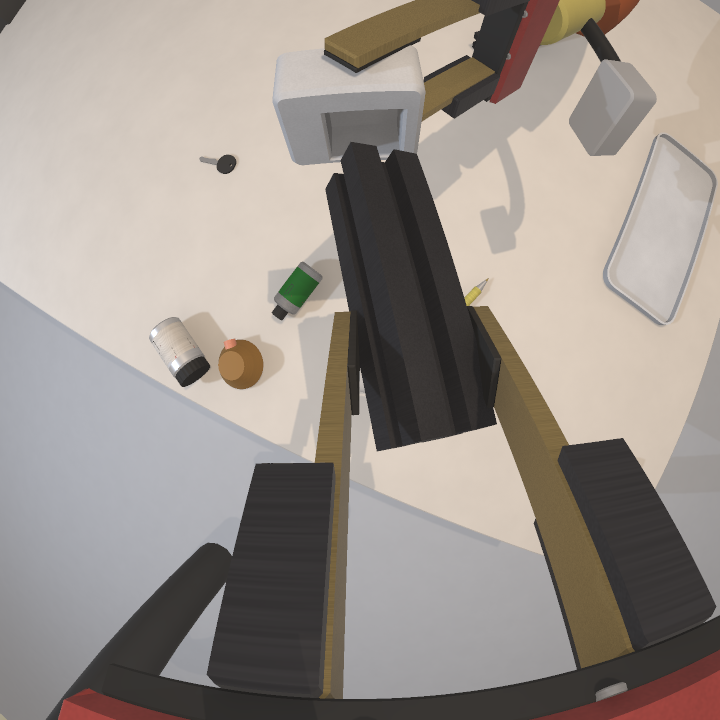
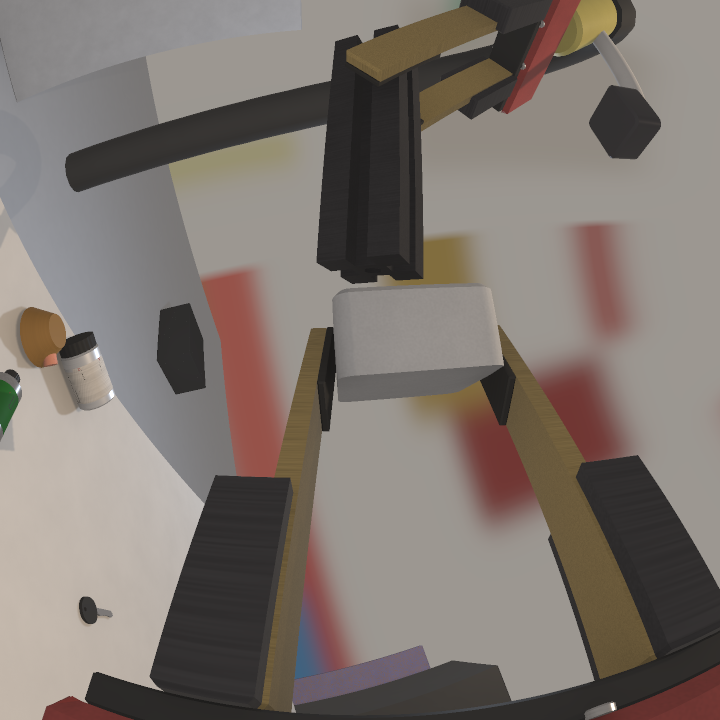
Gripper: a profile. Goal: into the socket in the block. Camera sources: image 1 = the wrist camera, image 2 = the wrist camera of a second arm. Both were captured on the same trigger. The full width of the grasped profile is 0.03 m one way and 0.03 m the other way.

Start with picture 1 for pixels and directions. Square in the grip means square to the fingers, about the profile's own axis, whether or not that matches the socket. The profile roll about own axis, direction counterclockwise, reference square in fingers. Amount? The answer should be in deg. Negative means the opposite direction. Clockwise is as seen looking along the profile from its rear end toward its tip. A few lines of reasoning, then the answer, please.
Across its tip, its midline runs from (337, 166) to (400, 175)
Square in the fingers, that would run from (334, 177) to (404, 165)
So it's rolled about 26° clockwise
=> -26
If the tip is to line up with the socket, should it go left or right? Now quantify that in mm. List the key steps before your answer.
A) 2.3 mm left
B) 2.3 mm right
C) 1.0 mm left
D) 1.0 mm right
Tip at (369, 171), socket at (365, 136)
Gap along the axis ≈ 15.2 mm
Pushed straight in, it lands at (368, 143)
Its miss has a component of 2.3 px right
Scale that way ≈ 2.31 px/mm
Offset = 2.3 / 2.31 = 1.0 mm
=> C
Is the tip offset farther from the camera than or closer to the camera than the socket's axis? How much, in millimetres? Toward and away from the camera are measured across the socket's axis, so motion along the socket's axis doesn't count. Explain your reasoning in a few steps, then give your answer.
Picture 1: tip at (369, 171), socket at (365, 136)
Picture 2: tip at (372, 270), socket at (392, 309)
Let g be the gap along the axis, d the offset away from picture 1's camera, and s the offset to the right in picture 1
s ≈ 1.0 mm
In picture 1 it looks 15.4 mm out along the axis: 0.78 g + 0.63 d = 15.4
In picture 2 it looks -5.5 mm across the axis (right is positive): -0.98 d + 0.17 s = -5.5
Solving: g = 15.1 mm, d = 5.8 mm
=> Farther, 5.8 mm
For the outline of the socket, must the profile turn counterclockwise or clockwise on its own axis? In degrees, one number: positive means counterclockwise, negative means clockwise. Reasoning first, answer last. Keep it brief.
Across its tip, its midline runs from (337, 166) to (400, 175)
Matched to the socket, that would run from (335, 177) to (404, 165)
So it's rolled about 26° clockwise
=> 26
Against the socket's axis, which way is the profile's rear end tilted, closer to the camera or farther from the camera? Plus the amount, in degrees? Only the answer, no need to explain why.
Closer, 6 degrees
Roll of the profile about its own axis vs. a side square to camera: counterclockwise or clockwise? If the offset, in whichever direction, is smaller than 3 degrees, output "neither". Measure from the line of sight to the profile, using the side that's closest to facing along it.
Clockwise
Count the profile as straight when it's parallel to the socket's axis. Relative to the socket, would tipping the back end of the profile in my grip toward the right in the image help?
No
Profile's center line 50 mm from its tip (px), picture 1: (396, 272)
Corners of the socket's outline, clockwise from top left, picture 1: (324, 115), (403, 111), (400, 155), (332, 158)
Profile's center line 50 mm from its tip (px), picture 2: (375, 154)
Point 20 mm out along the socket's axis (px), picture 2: (386, 259)
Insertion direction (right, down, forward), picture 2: [0.08, 0.97, -0.22]
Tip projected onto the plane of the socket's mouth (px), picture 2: (376, 309)
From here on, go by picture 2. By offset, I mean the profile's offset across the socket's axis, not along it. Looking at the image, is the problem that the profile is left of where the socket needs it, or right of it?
It's left of it.
